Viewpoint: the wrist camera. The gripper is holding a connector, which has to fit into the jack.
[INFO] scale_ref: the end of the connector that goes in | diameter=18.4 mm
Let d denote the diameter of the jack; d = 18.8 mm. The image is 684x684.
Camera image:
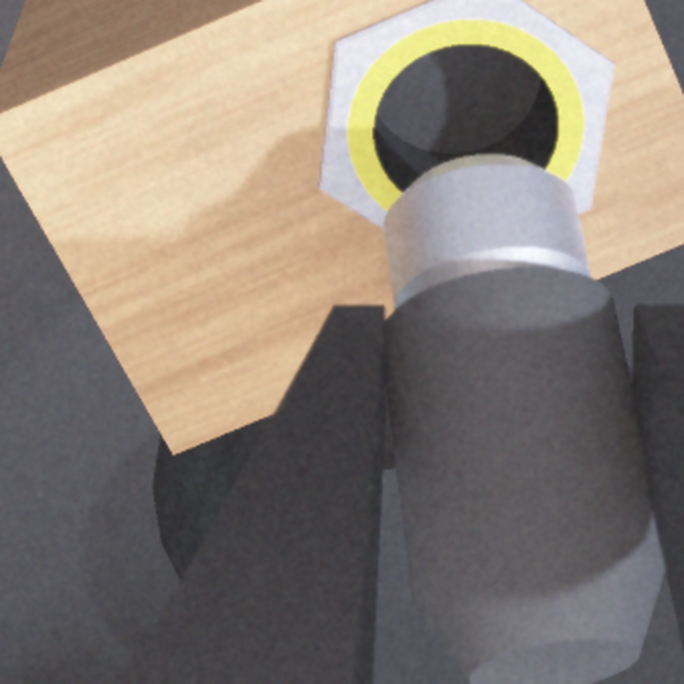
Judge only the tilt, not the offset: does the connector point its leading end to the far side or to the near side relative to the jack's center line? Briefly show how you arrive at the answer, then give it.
If it were straight, the connector would be seen about 28° from end-on
It's seen about 61° from end-on
Its tail end leans 61 - 28 = 33° to the far side, so its leading end points to the near side
Answer: Near side

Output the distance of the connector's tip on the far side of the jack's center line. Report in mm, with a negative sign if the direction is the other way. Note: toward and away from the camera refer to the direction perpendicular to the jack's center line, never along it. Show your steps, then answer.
Leading end at (475, 189), jack at (466, 129)
Gap along the axis ≈ 9.5 mm
Pushed straight in, it lands at (466, 146)
Its miss has a component of 16.0 px to the far side
Scale that way ≈ 9.01 px/mm
Offset = 16.0 / 9.01 = 1.8 mm
Answer: +1.8
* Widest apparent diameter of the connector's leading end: 133 px
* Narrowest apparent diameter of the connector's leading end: 65 px
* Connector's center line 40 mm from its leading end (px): (545, 610)
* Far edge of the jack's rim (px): (484, 211)
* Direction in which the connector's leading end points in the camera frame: [-0.13, -0.79, 0.59]
